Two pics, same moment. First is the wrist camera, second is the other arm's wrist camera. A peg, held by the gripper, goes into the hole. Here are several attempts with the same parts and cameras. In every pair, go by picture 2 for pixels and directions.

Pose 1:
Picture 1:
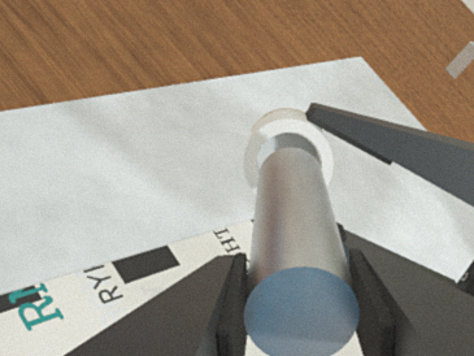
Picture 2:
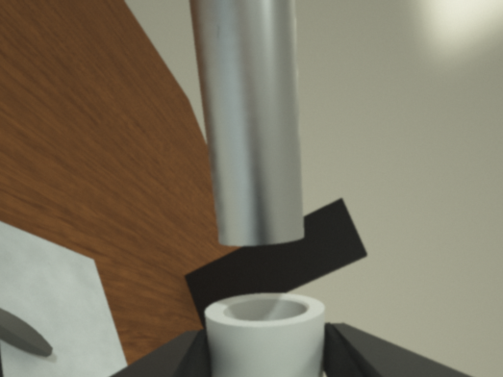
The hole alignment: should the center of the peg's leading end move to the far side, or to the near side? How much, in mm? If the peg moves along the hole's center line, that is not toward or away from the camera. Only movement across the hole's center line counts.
Far side, 0.6 mm
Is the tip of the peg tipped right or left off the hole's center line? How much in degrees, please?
Right, 2 deg
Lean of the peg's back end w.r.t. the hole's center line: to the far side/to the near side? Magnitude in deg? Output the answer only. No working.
Near side, 1 deg

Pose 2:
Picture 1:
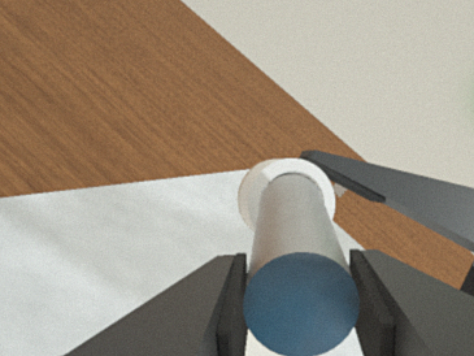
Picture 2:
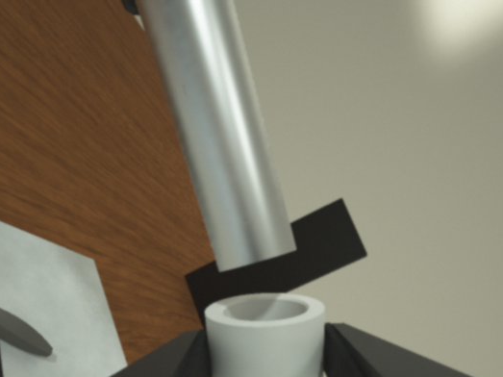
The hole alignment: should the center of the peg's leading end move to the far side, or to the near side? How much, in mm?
Near side, 3.4 mm
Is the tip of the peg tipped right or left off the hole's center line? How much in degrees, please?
Right, 13 deg
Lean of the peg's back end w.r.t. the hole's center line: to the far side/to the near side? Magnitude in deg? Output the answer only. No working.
Far side, 7 deg
